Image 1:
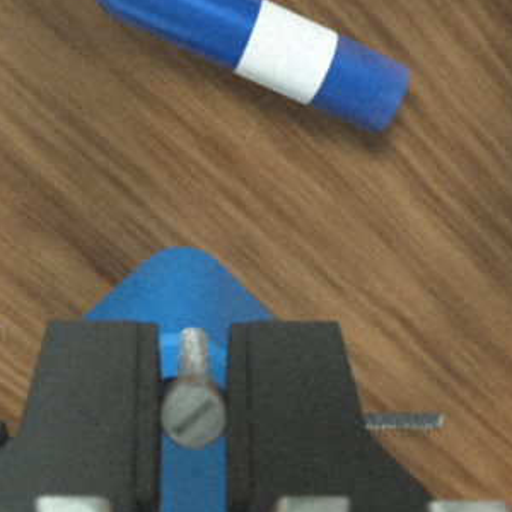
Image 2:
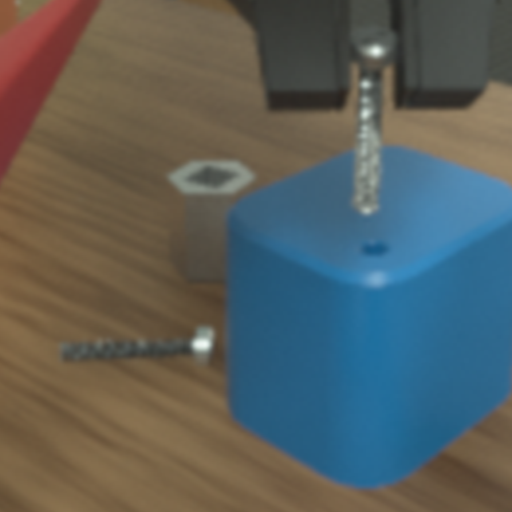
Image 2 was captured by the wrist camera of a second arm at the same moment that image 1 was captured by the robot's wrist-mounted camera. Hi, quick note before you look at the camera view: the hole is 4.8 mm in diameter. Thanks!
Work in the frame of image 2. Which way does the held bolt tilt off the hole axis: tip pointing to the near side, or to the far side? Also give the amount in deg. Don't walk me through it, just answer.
11 degrees to the far side
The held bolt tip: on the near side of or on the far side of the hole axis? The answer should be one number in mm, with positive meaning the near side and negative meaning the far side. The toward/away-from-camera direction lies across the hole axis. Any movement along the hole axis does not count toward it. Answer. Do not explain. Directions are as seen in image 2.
18.5
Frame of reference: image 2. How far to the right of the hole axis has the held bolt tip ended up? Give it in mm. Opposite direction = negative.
-1.5
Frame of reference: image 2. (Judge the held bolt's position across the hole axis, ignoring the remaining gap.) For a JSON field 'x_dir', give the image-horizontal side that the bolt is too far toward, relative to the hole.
left
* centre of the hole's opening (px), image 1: (173, 390)
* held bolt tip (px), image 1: (193, 340)
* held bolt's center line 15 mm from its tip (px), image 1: (193, 373)
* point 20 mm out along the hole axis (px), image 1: (170, 459)
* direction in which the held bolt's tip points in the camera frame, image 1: [-0.01, -0.35, 0.94]
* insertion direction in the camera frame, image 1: [-0.01, -0.53, 0.85]
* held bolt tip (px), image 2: (365, 205)
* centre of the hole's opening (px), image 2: (373, 247)
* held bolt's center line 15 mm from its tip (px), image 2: (369, 124)
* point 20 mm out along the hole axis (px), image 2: (376, 141)
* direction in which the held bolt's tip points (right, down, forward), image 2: [-0.04, 0.90, 0.43]
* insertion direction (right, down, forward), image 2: [-0.02, 0.97, 0.25]
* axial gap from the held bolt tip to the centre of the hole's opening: 16.9 mm
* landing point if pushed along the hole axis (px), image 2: (363, 303)
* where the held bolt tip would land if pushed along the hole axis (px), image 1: (193, 291)
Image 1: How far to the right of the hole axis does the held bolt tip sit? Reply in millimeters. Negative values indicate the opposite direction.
2.9
